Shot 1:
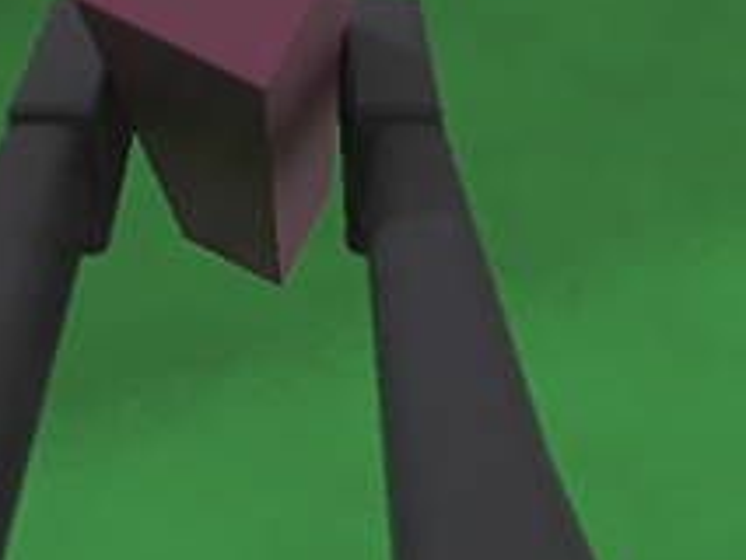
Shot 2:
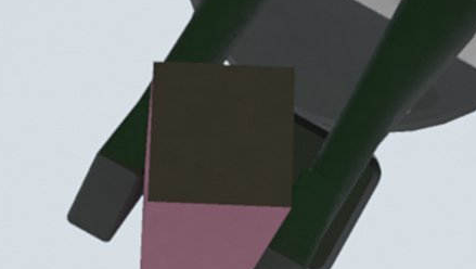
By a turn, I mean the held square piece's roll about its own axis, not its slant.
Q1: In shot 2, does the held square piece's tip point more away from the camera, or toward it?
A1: Toward

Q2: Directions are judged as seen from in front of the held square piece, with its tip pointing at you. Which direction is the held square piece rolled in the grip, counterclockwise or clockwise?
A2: Counterclockwise

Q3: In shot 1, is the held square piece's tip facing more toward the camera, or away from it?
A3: Away

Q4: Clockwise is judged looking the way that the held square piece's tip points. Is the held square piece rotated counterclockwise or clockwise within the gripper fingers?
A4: Clockwise
